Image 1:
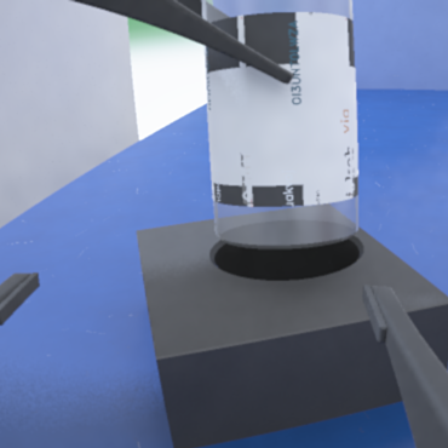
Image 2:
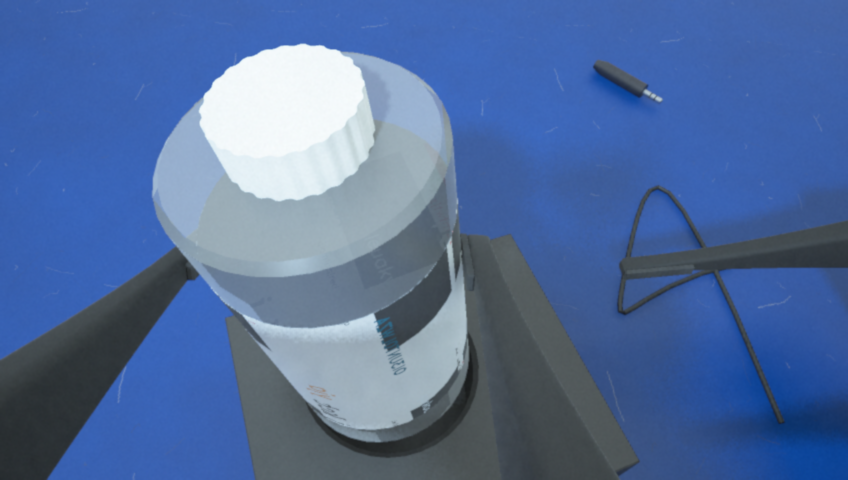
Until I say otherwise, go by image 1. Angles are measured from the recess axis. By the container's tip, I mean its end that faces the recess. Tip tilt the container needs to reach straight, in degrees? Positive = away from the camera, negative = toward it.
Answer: +8°
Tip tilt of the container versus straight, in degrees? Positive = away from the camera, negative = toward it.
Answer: -8°
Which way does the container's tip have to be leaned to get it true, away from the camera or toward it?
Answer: Away
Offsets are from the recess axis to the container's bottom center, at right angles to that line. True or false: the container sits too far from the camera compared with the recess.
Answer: True
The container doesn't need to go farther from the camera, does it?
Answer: No, it doesn't.
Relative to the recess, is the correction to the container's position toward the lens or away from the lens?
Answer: Toward the lens
